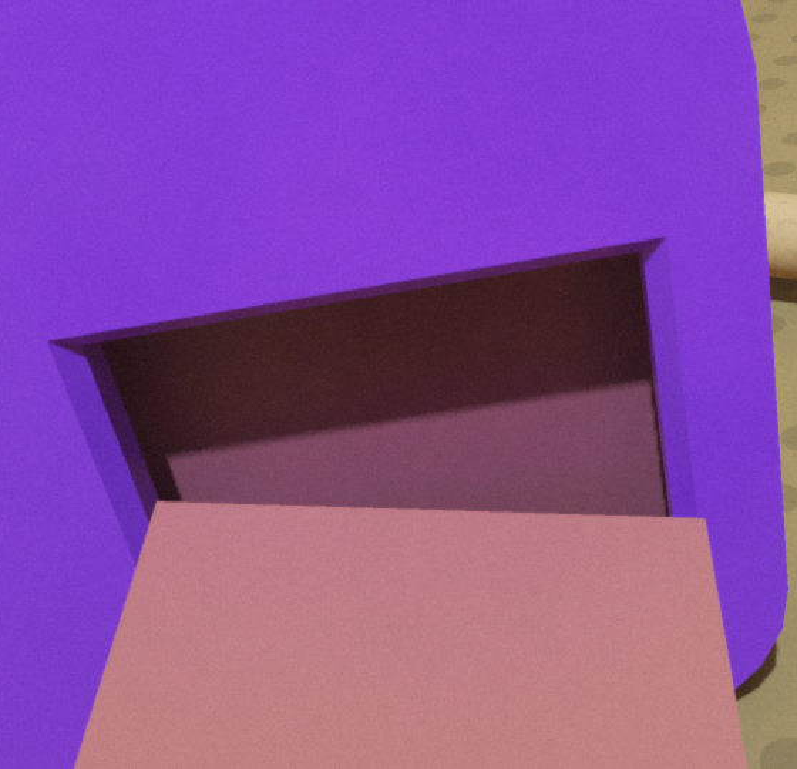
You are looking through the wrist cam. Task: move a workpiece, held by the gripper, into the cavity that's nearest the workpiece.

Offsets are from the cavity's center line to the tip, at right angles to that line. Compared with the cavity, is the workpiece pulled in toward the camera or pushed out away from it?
Pushed out
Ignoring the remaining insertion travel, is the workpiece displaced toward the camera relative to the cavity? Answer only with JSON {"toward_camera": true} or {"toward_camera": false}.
{"toward_camera": false}
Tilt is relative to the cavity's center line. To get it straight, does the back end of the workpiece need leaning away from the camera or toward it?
Toward the camera
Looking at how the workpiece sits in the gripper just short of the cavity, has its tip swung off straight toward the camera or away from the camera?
Its tip has swung 5° toward the camera.
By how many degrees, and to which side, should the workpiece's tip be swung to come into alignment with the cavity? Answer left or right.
3 degrees, left
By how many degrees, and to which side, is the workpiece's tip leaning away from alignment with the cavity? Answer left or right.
3 degrees, right
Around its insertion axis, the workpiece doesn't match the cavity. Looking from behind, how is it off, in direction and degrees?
Clockwise by 11°
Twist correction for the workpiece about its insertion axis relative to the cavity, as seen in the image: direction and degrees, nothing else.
counterclockwise 11°
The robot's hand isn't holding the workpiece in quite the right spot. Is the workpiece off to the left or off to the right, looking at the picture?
It's off to the right.
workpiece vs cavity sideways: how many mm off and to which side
3.4 mm, right
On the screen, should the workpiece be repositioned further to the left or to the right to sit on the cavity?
It should be repositioned further to the left.
